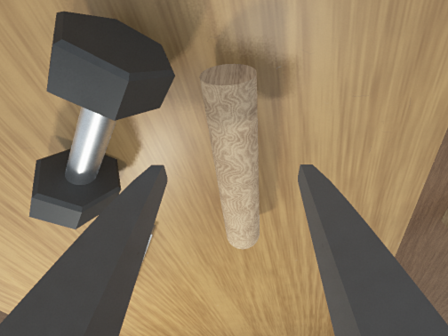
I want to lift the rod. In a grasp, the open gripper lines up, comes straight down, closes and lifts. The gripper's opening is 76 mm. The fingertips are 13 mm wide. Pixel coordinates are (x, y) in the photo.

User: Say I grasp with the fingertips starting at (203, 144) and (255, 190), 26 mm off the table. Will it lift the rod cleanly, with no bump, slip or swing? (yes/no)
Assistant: no
